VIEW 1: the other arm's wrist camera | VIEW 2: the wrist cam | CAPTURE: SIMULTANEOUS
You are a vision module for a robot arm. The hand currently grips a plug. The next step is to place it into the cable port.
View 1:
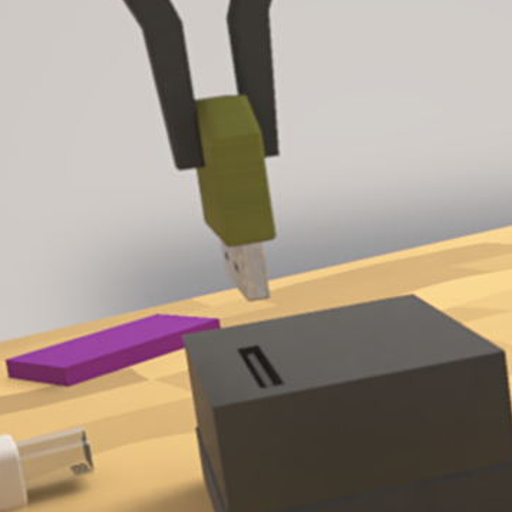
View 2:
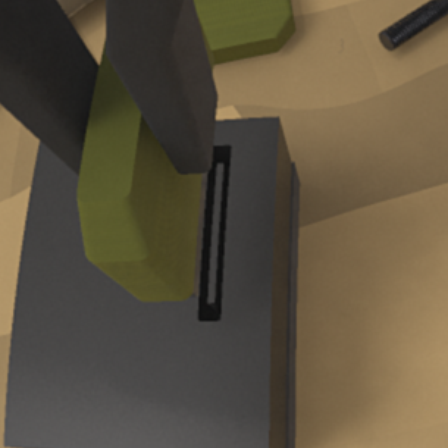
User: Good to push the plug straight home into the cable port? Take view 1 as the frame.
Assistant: Yes. It's lined up and straight, so slide it straight in.
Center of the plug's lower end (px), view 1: (246, 285)
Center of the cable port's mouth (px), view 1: (259, 365)
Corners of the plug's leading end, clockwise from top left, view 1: (225, 273), (245, 270), (271, 298), (247, 302)
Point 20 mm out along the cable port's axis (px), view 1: (242, 257)
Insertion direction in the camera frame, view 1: [0.13, 0.98, 0.16]
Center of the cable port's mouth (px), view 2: (214, 228)
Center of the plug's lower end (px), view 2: (193, 195)
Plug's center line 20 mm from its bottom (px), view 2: (155, 135)
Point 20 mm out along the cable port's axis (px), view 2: (184, 182)
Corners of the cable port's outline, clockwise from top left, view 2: (210, 145), (232, 144), (221, 321), (197, 321)
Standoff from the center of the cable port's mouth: 15 mm
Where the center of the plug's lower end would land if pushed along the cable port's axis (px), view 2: (214, 229)
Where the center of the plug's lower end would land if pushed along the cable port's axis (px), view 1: (258, 365)
